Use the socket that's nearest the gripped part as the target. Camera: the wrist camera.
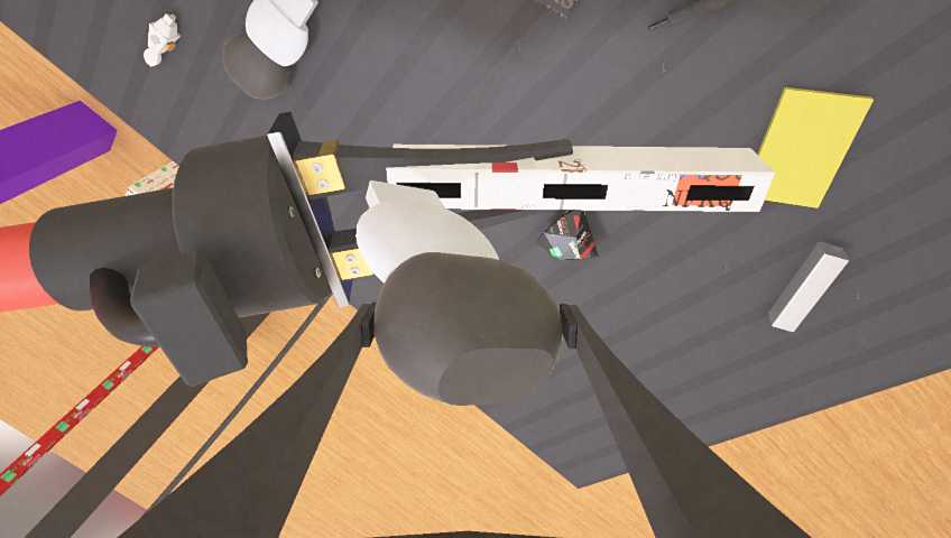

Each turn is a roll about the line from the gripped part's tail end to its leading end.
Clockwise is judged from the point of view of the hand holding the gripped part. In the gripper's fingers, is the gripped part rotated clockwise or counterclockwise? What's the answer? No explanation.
clockwise
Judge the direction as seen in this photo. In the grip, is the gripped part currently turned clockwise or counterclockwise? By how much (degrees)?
clockwise, 20°
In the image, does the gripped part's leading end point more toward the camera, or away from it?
away
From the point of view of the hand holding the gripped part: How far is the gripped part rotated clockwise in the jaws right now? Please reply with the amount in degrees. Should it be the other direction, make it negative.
20
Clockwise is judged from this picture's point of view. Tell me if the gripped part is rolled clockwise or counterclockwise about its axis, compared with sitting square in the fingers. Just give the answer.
clockwise
